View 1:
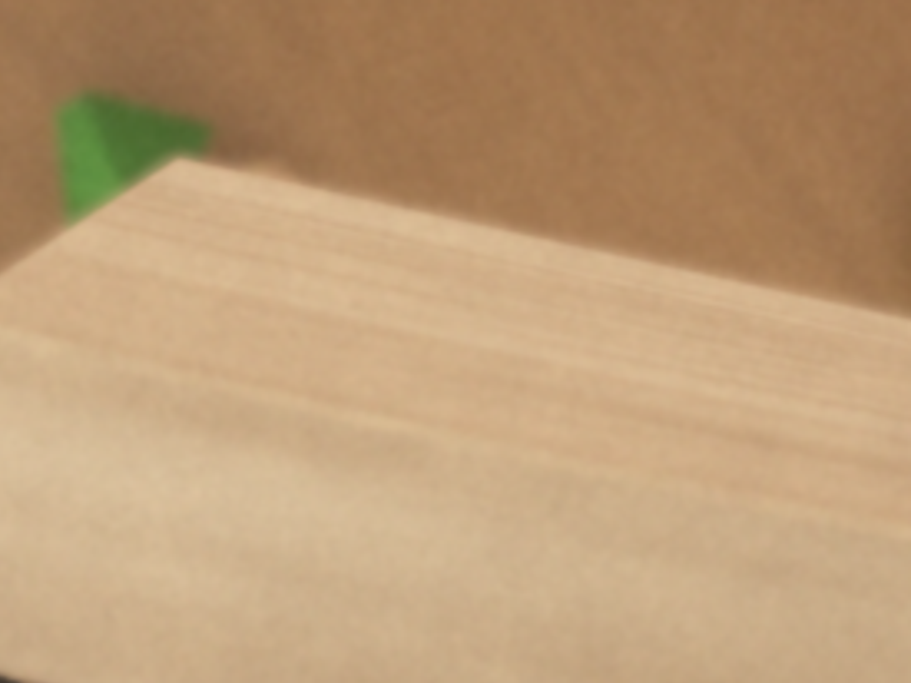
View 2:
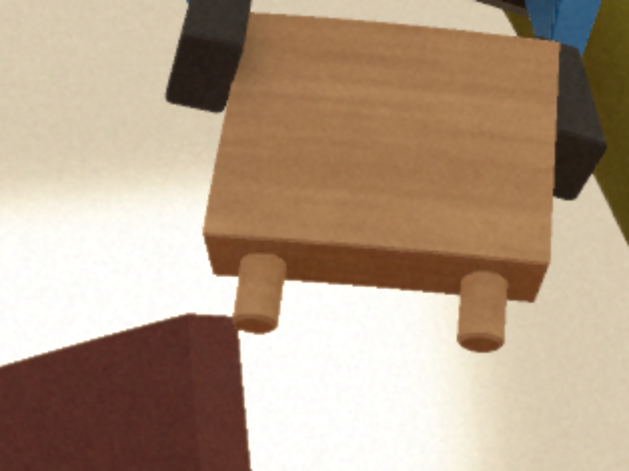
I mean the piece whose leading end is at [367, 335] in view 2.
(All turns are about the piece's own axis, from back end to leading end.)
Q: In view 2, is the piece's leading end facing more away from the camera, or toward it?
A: Toward

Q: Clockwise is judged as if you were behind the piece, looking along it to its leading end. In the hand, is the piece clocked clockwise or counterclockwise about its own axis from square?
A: Clockwise

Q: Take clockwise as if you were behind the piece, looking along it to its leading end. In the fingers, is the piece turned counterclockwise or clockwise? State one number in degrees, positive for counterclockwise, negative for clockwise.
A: -16

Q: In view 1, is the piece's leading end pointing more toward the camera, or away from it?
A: Away
